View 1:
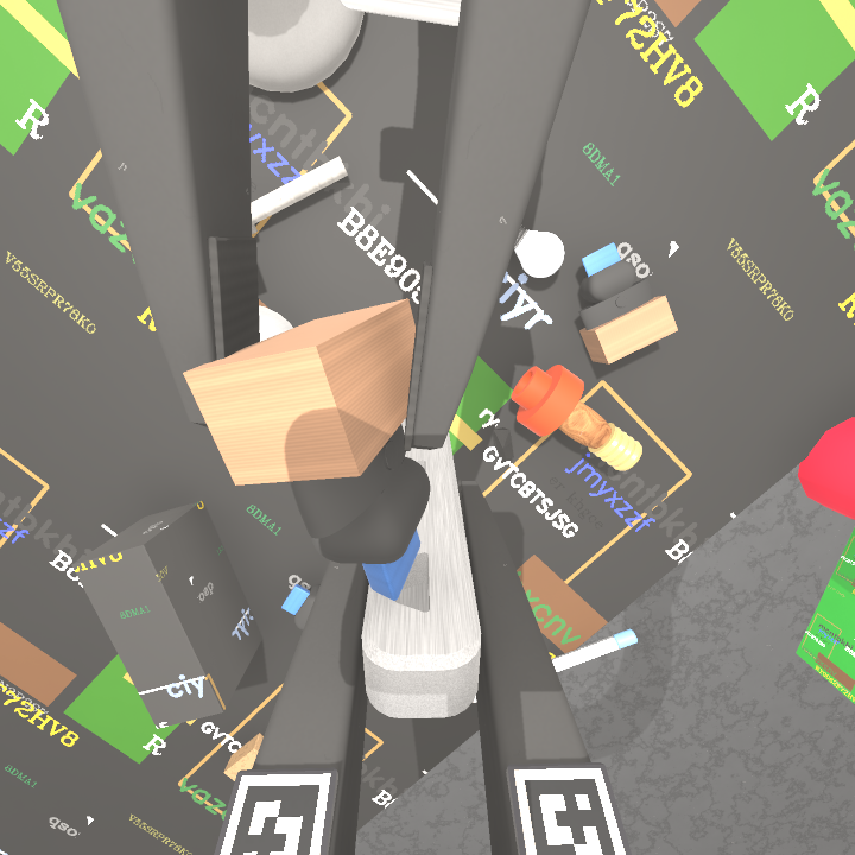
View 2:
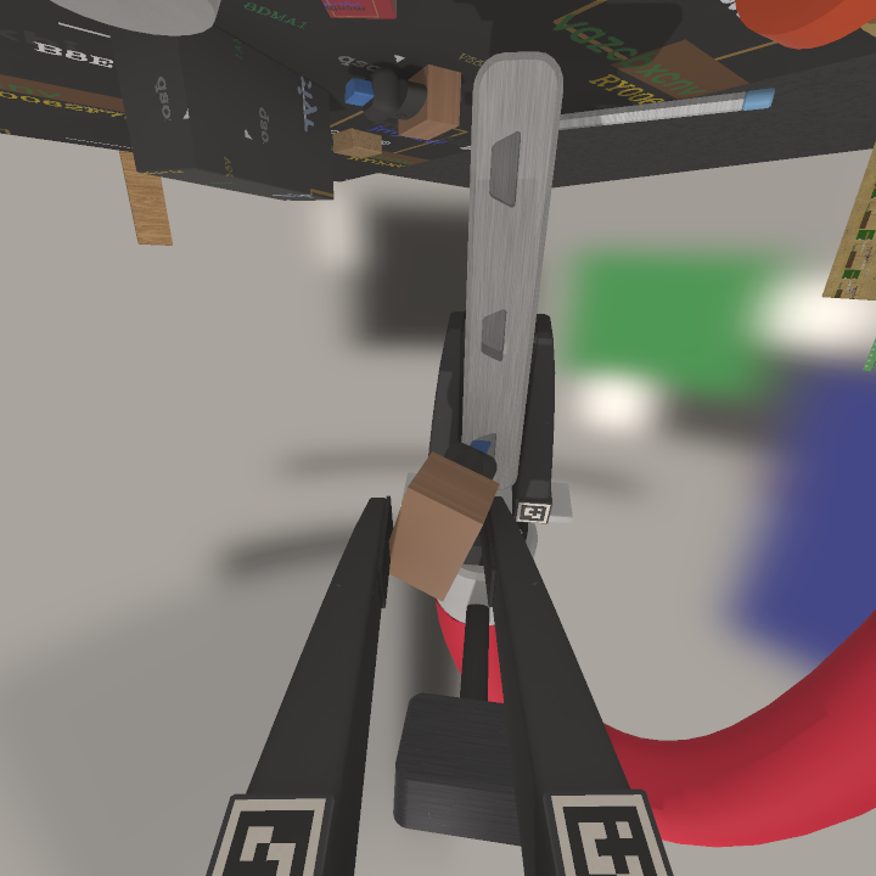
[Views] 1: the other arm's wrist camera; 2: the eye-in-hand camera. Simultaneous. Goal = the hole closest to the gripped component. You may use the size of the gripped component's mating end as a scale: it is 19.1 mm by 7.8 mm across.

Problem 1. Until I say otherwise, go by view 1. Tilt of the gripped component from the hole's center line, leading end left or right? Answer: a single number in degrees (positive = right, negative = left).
13
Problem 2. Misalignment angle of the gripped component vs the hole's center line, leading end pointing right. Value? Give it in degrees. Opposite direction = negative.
13
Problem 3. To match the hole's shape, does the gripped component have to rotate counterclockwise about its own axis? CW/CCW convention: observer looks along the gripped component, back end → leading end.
yes
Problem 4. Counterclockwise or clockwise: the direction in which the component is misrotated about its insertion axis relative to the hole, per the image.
clockwise
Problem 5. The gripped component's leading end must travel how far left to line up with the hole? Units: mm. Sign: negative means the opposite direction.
-4
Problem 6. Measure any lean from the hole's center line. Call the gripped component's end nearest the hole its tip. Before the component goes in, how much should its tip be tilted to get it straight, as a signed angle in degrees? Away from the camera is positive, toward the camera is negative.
+2°
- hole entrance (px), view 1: (411, 579)
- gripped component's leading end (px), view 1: (395, 570)
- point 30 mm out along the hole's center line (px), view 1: (409, 469)
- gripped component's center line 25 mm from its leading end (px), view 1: (365, 479)
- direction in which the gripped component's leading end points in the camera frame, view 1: [0.23, 0.90, 0.37]
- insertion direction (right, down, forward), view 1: [0.00, 0.92, 0.40]
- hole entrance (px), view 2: (485, 451)
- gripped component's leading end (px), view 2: (476, 454)
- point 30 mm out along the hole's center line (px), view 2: (483, 497)
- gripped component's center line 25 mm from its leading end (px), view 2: (458, 488)
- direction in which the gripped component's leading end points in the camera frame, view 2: [0.34, -0.49, 0.80]
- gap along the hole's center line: 3 mm
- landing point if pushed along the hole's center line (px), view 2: (476, 450)
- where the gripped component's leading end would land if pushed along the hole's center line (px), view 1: (395, 579)
